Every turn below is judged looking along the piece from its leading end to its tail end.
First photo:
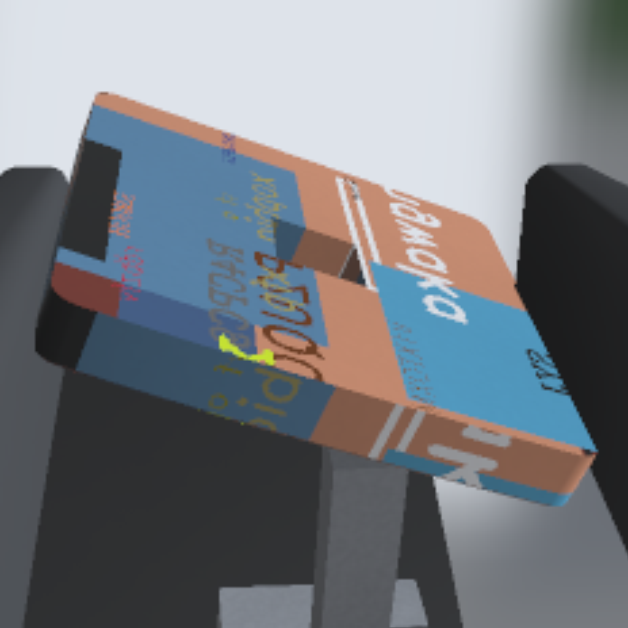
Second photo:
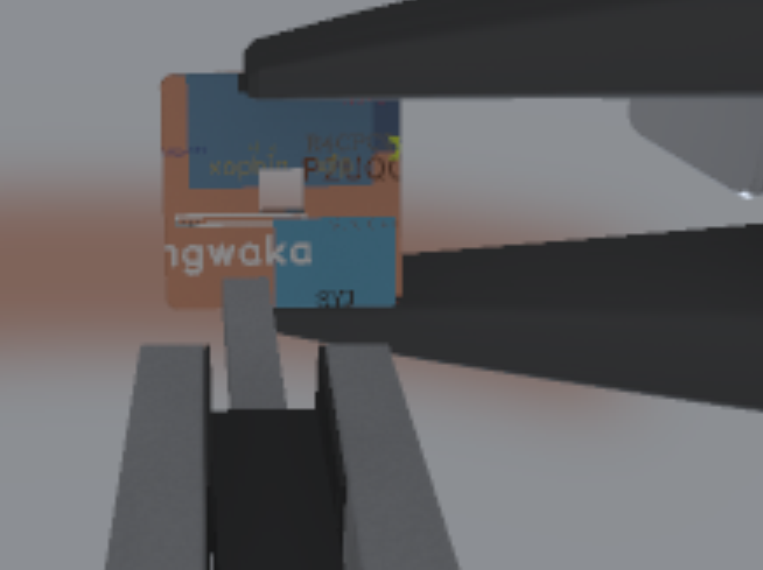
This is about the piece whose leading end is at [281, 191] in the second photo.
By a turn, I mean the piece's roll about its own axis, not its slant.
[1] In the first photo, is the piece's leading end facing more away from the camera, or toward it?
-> Away
